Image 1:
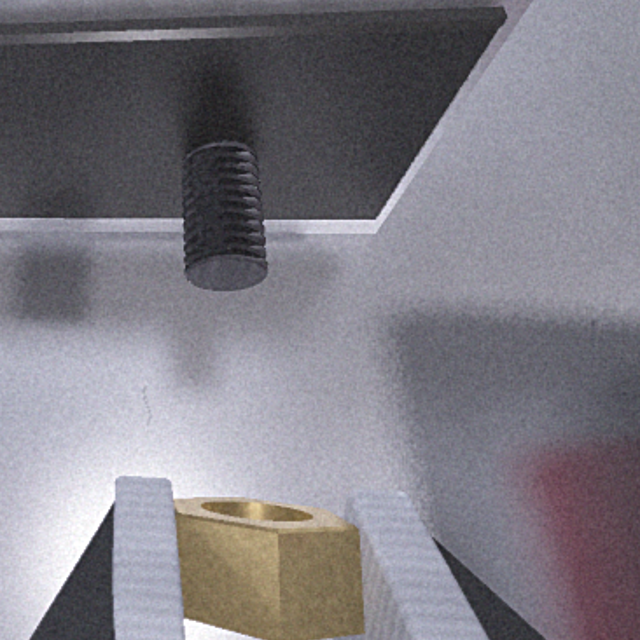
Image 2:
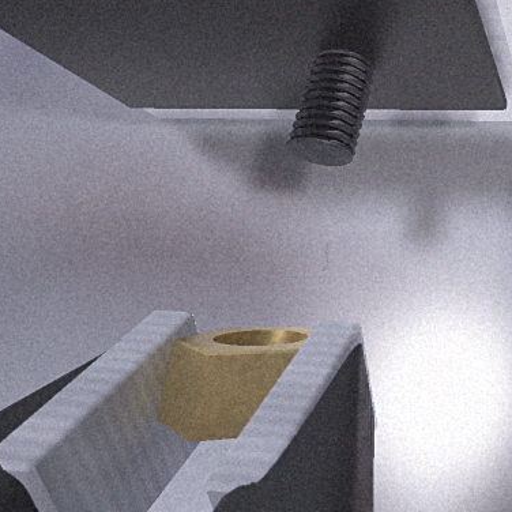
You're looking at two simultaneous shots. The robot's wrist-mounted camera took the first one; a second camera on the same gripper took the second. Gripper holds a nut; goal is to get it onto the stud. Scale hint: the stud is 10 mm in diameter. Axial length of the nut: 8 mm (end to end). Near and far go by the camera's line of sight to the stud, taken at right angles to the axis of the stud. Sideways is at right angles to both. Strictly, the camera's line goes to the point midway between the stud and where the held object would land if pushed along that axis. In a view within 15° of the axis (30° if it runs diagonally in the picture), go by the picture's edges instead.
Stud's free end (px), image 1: [226, 276]
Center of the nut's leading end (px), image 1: [255, 510]
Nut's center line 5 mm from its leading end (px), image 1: [256, 567]
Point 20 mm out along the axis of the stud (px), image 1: [236, 451]
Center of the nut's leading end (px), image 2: [262, 337]
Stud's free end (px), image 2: [319, 154]
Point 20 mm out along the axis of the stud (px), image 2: [279, 290]
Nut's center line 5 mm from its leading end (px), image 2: [254, 381]
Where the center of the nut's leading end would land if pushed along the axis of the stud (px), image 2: [318, 147]
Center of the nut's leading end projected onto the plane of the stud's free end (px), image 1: [238, 267]
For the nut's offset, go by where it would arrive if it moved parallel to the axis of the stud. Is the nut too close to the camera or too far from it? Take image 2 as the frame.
Too close
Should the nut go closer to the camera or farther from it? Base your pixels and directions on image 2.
Farther
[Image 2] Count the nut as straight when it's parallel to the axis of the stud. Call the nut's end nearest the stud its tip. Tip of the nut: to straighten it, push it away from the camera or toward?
Away
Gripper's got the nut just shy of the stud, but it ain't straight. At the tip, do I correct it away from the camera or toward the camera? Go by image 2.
Away
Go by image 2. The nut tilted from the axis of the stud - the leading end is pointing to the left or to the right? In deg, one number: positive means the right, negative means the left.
-6.9
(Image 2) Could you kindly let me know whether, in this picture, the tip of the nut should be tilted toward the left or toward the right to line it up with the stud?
The tip should be tilted toward the right.
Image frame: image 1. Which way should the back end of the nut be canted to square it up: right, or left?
It should be canted right.
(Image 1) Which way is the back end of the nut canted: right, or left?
It's canted left.
